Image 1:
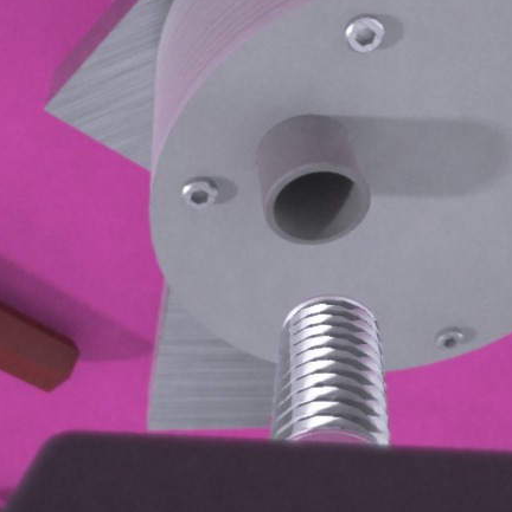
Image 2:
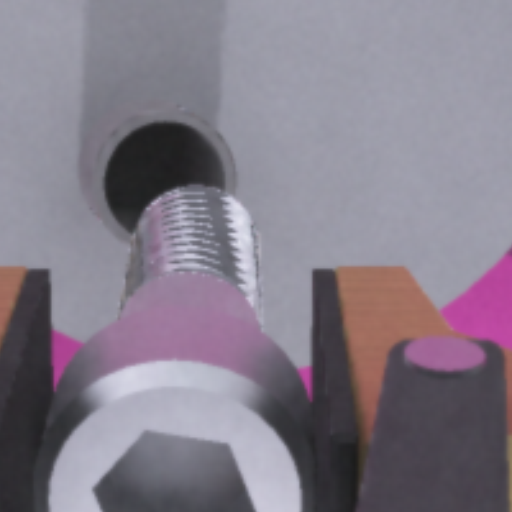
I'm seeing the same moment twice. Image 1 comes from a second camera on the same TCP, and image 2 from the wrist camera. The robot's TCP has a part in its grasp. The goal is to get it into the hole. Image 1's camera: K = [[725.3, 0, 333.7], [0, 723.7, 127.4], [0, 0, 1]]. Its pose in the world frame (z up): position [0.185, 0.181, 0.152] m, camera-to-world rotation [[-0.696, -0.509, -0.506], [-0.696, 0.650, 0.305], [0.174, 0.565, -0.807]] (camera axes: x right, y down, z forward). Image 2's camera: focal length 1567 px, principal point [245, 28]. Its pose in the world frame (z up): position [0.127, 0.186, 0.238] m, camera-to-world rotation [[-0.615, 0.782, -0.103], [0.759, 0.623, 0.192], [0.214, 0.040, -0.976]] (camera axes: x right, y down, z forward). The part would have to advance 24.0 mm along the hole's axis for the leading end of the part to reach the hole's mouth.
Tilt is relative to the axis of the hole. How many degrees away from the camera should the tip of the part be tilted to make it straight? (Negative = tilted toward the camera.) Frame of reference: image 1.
-15°

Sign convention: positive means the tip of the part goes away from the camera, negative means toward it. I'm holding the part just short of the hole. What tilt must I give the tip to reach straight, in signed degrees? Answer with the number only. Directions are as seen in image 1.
-15

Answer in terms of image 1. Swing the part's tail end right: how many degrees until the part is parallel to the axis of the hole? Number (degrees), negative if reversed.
8

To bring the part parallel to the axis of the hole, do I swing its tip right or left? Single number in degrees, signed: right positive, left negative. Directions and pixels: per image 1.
-8

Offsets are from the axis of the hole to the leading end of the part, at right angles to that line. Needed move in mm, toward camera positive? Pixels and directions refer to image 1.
-1.6 mm

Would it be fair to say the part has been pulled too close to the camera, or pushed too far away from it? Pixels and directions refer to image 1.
pulled
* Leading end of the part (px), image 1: [330, 333]
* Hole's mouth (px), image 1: [318, 207]
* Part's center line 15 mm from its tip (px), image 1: [330, 430]
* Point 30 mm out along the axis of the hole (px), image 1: [359, 380]
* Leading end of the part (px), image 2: [196, 243]
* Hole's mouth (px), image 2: [165, 182]
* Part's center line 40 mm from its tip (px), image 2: [178, 460]
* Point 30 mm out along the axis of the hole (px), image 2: [220, 228]
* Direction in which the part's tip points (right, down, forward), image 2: [0.00, -0.23, 0.97]
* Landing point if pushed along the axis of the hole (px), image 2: [155, 204]
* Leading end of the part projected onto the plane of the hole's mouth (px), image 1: [302, 202]
